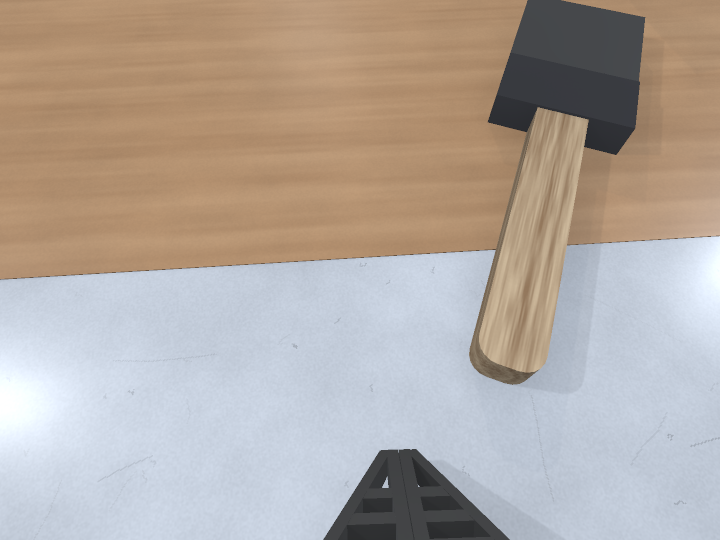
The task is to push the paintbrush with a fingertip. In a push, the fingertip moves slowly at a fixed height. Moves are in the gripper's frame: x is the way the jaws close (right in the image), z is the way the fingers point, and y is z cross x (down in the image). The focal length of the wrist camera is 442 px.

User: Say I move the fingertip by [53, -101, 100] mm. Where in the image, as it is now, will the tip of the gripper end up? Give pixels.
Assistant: [504, 74]

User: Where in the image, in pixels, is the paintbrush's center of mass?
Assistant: [558, 119]

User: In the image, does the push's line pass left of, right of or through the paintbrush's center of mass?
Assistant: Left of it

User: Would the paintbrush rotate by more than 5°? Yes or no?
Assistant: Yes
